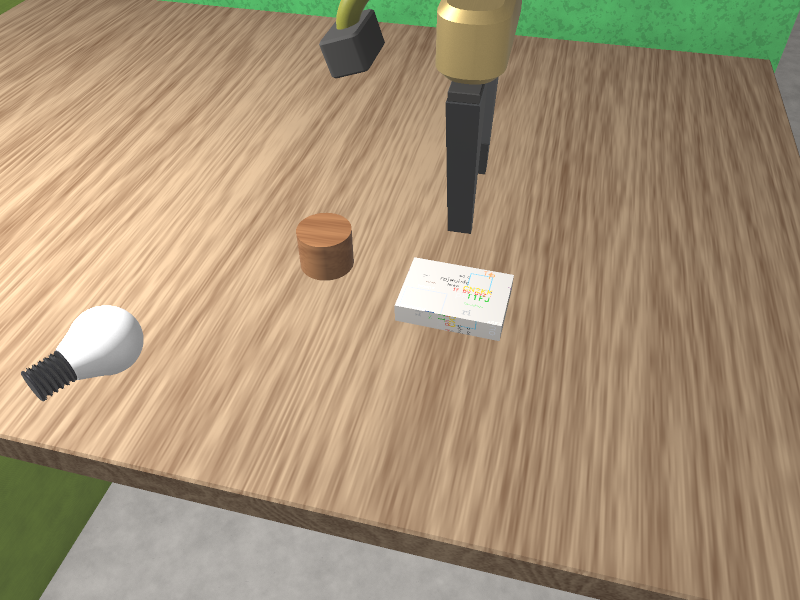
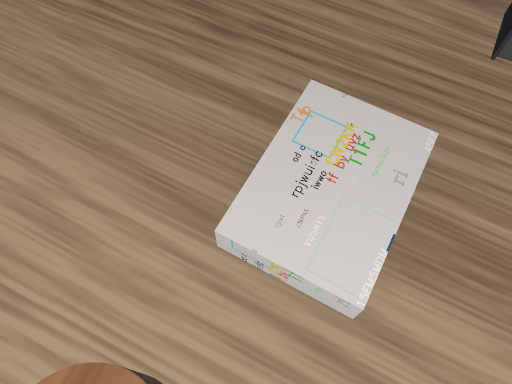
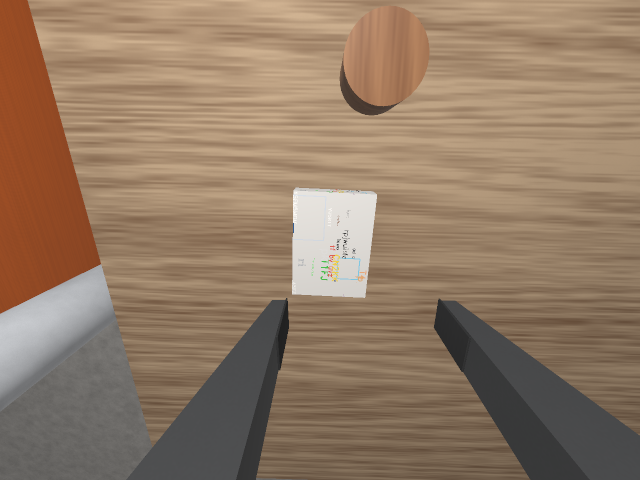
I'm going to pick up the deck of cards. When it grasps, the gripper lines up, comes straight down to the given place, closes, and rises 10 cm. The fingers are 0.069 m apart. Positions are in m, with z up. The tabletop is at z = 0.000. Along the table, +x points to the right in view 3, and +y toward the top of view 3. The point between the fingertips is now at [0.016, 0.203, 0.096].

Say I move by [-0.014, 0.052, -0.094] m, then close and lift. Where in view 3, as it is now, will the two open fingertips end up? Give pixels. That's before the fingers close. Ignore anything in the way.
[284, 180] and [376, 179]

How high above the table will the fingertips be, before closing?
0.003 m

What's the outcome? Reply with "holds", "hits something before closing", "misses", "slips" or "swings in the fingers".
slips
